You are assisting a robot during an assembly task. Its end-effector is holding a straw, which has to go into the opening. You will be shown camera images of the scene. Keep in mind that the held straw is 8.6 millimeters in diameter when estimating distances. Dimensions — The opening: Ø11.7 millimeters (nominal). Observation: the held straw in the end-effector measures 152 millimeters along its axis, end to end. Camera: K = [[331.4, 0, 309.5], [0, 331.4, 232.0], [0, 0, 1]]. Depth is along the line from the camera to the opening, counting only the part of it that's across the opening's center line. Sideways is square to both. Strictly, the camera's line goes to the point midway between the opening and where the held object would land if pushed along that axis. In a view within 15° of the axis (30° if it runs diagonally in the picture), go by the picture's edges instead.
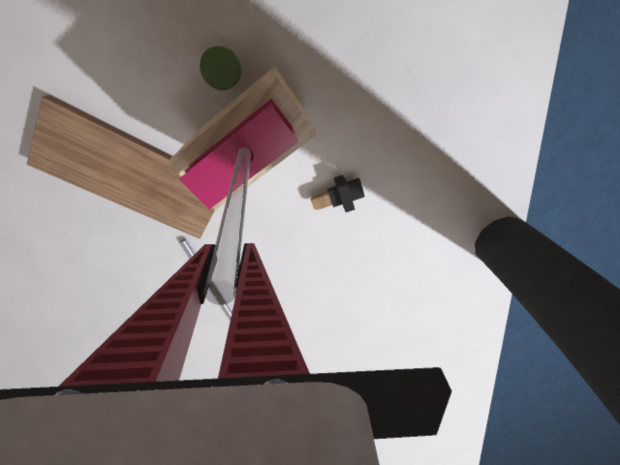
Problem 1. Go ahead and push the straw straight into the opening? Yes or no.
No. Swing the straw's back end 2° away from the camera, pivoting on its tip. Move the straw 2.2 mm away from the camera. Then push it straight in.

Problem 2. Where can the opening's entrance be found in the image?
(245, 156)

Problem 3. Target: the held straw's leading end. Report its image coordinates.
(244, 153)

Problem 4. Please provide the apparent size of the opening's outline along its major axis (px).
18 px

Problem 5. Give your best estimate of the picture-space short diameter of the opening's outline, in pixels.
16 px

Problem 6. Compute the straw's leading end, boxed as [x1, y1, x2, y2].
[237, 147, 250, 159]

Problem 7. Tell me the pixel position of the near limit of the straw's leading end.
(246, 147)

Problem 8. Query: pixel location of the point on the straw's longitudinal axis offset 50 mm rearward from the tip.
(240, 176)

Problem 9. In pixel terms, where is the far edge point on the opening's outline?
(242, 163)

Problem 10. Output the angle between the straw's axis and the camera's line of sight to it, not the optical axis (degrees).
14°

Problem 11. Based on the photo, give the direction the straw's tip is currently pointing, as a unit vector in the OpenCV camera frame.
[-0.13, -0.46, 0.88]

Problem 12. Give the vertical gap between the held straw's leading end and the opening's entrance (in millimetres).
2.3 mm

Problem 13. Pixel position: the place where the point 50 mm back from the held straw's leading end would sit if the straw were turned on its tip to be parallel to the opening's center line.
(236, 179)

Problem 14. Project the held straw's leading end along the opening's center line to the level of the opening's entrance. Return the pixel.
(244, 152)

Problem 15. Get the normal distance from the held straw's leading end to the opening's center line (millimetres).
2.4 mm
